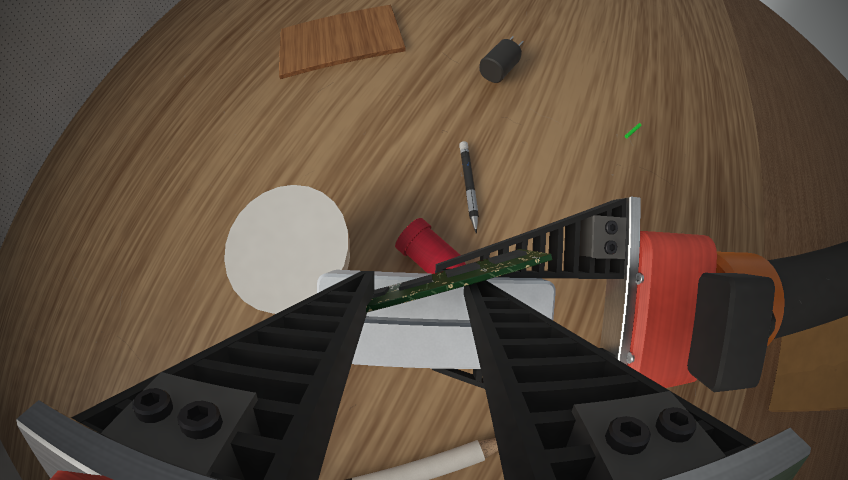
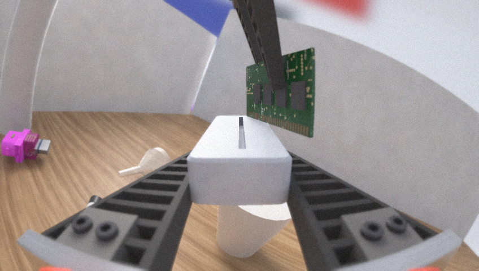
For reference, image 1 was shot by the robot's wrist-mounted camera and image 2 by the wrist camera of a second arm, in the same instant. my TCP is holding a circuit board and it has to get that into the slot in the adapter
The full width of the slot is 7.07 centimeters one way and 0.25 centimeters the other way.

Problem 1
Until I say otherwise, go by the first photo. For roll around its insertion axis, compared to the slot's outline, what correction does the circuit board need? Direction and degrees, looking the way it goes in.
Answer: Clockwise 18°

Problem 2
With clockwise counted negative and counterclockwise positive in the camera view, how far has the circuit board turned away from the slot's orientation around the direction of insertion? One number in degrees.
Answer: +18°

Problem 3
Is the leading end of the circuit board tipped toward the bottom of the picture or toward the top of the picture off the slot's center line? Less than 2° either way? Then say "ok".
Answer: ok

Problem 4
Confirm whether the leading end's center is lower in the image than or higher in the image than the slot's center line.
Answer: higher

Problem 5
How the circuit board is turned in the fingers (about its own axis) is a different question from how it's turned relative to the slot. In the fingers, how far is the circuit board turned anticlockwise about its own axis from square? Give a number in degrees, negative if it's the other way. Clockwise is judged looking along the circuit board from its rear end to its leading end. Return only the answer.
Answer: +18

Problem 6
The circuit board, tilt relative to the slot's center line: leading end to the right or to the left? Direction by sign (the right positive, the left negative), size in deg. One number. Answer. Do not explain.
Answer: +2

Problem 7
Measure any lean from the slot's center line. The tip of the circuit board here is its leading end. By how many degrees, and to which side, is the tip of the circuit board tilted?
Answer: 2° to the right
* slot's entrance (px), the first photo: (431, 322)
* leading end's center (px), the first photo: (422, 279)
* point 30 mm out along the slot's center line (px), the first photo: (434, 348)
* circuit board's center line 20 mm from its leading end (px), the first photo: (420, 287)
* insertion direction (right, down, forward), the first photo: [-0.01, -0.01, 1.00]
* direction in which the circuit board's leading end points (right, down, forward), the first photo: [0.02, -0.01, 1.00]
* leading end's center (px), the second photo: (270, 123)
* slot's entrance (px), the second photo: (241, 127)
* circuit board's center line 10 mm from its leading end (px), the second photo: (270, 104)
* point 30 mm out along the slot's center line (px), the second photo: (241, 67)
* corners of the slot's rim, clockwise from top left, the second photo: (239, 116), (242, 116), (246, 148), (238, 148)
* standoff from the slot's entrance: 1.2 mm
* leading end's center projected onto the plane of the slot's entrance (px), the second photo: (270, 126)
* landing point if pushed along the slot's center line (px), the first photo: (422, 278)

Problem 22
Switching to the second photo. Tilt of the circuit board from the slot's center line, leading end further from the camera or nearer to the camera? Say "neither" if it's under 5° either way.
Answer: neither

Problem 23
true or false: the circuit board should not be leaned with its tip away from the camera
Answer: false
